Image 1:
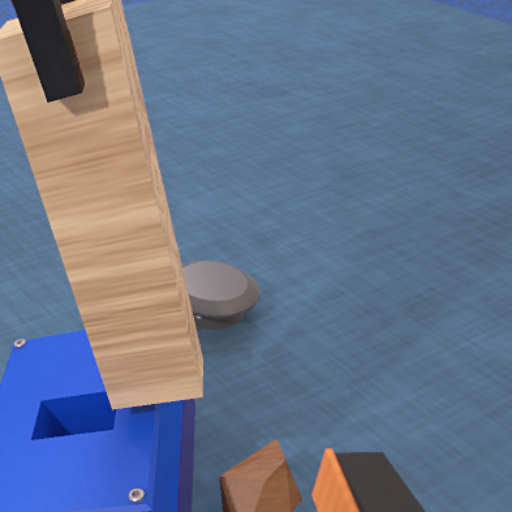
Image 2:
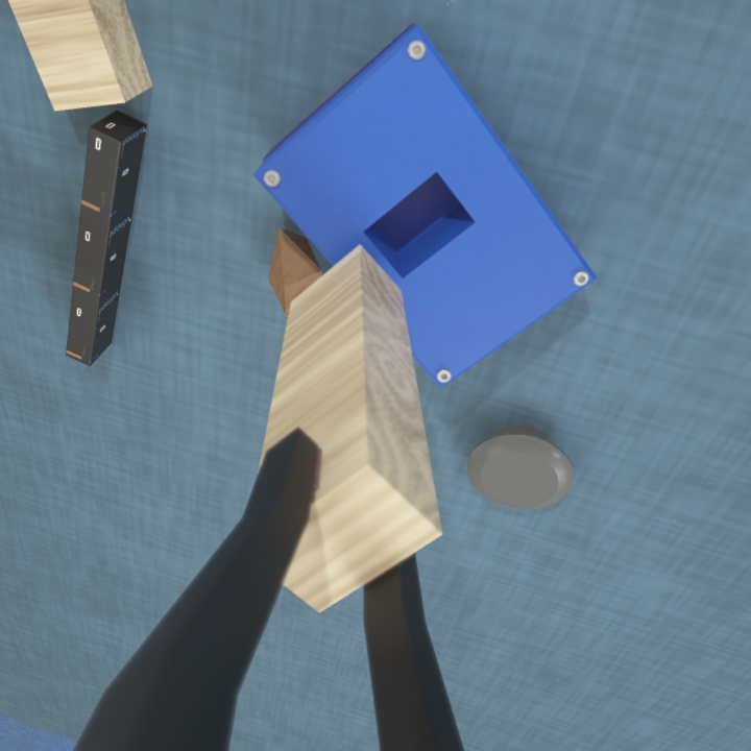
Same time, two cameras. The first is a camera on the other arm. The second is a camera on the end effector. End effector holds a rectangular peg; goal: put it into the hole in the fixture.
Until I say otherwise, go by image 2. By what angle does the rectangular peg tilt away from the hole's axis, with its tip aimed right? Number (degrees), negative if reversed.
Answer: -1
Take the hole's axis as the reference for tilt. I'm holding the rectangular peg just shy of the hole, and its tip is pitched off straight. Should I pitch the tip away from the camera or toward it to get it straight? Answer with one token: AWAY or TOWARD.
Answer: AWAY
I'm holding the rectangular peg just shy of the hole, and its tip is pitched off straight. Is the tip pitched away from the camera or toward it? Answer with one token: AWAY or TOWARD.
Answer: TOWARD
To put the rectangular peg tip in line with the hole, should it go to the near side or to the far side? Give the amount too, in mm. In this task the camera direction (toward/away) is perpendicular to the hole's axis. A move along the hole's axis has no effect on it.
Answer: Near side, 23.0 mm
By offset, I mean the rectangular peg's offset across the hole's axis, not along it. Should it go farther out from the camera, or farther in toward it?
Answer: Farther in toward the camera, 23.0 mm.
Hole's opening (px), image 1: (75, 414)
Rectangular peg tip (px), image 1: (158, 383)
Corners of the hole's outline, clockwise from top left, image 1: (41, 400), (119, 389), (113, 429), (30, 440)
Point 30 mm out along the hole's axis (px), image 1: (53, 360)
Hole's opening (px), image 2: (419, 227)
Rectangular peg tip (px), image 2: (346, 296)
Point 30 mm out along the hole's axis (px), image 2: (424, 248)
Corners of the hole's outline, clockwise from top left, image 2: (362, 231), (436, 171), (475, 222), (402, 279)
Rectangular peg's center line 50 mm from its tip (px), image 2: (345, 354)
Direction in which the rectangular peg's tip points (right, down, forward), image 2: [-0.02, -0.48, 0.87]
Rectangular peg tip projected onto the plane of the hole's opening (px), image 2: (346, 288)
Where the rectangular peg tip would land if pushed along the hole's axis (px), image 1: (163, 400)
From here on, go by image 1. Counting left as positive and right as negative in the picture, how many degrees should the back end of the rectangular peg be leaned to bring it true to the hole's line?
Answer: 2°
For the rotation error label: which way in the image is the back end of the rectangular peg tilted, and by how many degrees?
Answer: Right, 2°
